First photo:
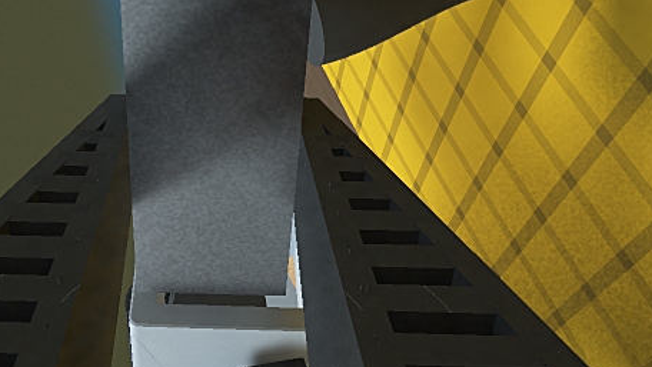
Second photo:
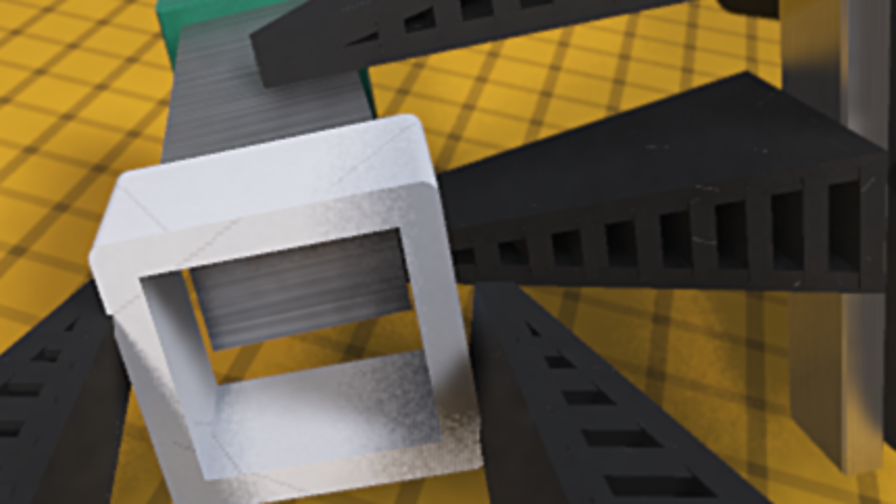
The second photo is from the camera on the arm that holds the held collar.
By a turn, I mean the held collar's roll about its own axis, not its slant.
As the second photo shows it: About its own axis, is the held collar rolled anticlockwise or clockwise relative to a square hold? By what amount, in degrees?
13 deg anticlockwise
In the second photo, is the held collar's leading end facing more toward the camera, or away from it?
away
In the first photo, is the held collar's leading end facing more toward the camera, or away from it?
toward
